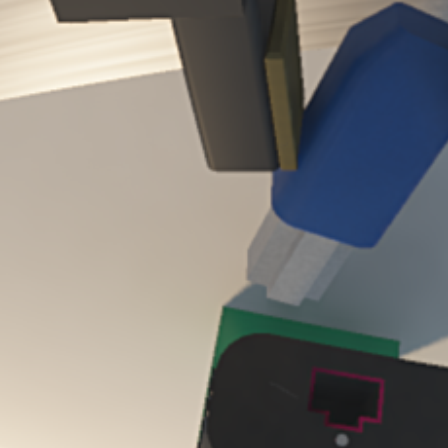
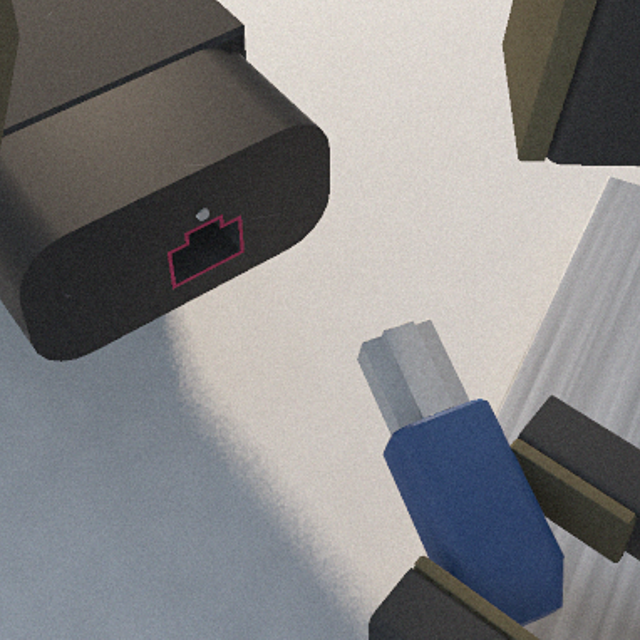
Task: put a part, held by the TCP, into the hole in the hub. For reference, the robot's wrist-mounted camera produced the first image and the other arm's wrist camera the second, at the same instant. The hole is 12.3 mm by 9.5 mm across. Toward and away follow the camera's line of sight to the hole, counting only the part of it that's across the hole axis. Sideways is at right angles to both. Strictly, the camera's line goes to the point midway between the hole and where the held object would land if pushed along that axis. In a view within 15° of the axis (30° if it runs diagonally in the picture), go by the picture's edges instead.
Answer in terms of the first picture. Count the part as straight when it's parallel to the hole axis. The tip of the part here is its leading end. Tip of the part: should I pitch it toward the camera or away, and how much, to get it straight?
Away, 20°

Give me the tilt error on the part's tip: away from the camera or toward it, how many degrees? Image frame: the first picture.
Toward the camera, 20°

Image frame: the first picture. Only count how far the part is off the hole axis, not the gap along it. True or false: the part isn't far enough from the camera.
False

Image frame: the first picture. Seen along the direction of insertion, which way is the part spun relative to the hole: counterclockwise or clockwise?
It's spun counterclockwise.

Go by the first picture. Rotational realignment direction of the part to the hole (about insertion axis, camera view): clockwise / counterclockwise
clockwise

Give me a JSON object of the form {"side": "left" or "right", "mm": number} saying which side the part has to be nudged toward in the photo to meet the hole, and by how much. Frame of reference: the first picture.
{"side": "right", "mm": 18.5}

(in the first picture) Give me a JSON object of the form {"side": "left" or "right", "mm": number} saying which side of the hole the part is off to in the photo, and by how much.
{"side": "left", "mm": 18.5}

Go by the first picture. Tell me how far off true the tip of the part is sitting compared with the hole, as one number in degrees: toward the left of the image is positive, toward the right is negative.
6°

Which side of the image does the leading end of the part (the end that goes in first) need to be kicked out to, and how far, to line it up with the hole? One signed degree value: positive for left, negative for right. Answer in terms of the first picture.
-6°

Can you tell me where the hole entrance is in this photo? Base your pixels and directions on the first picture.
(346, 395)

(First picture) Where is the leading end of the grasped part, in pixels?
(282, 275)

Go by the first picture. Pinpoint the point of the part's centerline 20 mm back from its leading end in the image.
(338, 182)

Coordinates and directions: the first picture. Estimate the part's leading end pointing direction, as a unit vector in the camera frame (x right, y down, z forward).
[-0.47, 0.68, 0.56]

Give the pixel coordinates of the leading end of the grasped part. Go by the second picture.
(392, 338)

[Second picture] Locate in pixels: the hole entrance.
(206, 252)

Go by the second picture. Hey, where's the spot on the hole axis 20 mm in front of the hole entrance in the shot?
(277, 332)

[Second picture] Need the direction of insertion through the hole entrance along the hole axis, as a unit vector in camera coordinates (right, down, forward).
[-0.56, -0.59, 0.58]

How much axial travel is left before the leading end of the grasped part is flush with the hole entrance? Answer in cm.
2.63 cm

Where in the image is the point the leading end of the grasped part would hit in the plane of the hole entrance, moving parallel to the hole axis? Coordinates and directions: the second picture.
(296, 238)

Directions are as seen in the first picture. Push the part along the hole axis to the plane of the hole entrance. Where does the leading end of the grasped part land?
(260, 340)

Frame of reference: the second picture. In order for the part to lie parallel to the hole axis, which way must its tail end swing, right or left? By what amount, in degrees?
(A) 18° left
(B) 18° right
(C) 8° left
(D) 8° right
B

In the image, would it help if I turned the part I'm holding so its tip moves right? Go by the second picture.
No
